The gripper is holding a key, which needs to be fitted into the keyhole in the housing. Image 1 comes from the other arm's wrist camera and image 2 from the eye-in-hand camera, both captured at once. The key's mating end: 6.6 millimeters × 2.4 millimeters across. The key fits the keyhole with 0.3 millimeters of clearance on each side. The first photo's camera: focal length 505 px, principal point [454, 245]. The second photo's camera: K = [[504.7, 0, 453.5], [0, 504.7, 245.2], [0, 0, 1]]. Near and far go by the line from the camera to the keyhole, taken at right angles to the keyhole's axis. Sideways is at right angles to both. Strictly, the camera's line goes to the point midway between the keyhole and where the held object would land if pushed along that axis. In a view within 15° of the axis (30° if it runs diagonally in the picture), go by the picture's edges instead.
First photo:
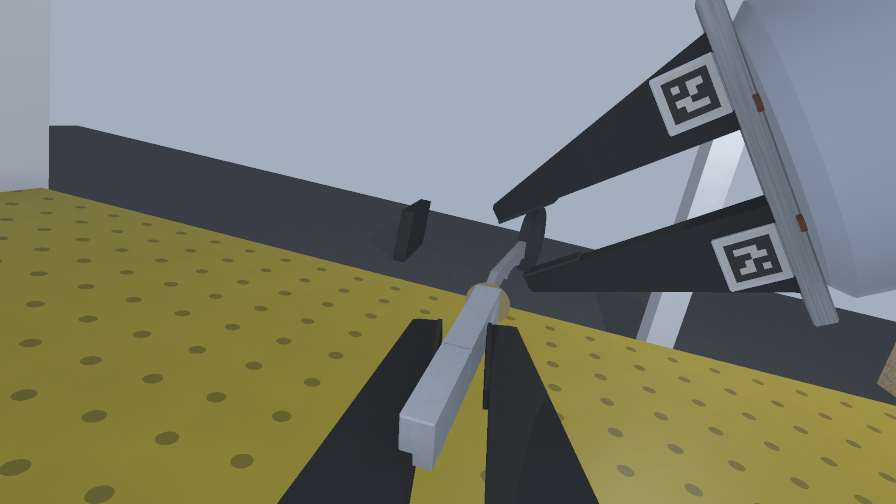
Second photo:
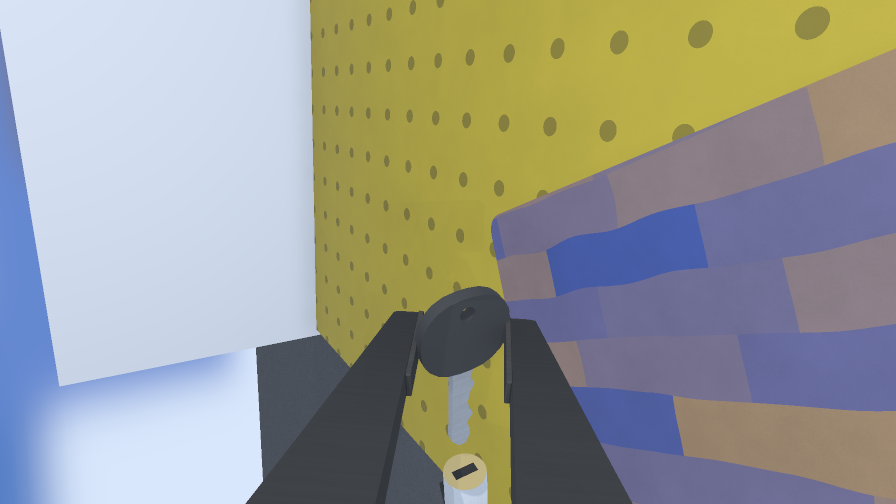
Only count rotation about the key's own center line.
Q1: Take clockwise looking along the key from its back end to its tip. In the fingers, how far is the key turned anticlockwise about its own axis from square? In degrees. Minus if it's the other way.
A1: +31.3

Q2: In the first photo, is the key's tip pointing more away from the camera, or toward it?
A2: toward

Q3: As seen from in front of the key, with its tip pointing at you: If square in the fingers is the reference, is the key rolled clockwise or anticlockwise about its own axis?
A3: clockwise

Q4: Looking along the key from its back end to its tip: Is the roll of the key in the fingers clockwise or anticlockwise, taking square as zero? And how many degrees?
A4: anticlockwise, 31.3 deg

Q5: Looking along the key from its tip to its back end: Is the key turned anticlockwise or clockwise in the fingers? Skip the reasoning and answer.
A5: clockwise
